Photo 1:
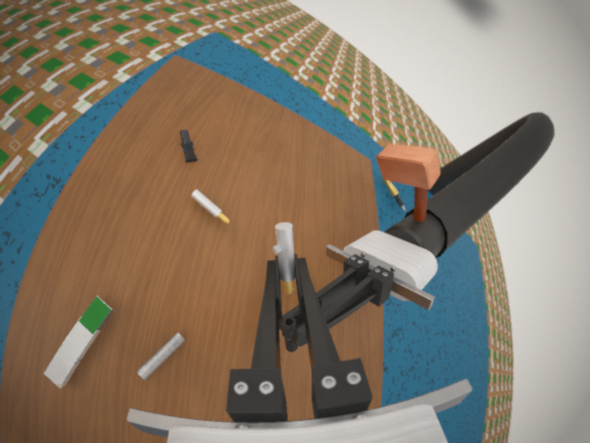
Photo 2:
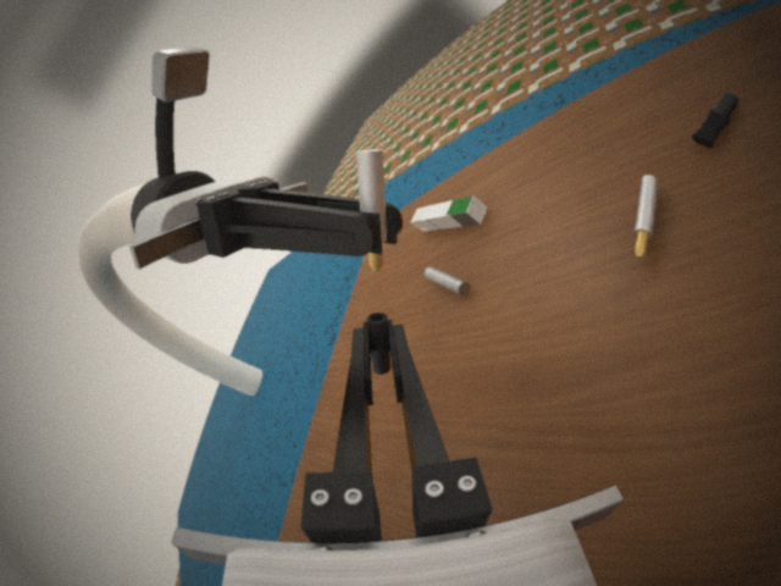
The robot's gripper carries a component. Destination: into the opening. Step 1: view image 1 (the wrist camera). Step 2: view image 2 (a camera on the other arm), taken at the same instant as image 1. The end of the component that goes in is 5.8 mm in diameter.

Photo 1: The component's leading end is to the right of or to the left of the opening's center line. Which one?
right
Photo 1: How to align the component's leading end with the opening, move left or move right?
left
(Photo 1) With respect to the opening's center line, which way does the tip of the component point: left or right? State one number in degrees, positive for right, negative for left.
0
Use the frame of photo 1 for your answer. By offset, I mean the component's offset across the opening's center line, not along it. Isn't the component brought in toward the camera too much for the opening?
No
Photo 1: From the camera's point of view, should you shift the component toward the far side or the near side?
The near side
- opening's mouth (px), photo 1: [289, 321]
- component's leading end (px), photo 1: [289, 293]
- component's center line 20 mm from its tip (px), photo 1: [287, 267]
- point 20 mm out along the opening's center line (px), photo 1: [287, 300]
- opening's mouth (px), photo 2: [377, 317]
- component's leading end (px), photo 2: [376, 270]
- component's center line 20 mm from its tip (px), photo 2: [373, 222]
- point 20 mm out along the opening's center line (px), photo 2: [373, 276]
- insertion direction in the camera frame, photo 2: [0.05, 0.88, 0.47]
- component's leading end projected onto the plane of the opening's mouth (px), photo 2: [380, 320]
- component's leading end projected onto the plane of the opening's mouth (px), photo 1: [291, 318]
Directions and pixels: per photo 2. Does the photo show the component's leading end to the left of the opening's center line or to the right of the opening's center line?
right
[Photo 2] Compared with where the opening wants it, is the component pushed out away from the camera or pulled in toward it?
Pulled in
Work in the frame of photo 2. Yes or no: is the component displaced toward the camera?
Yes
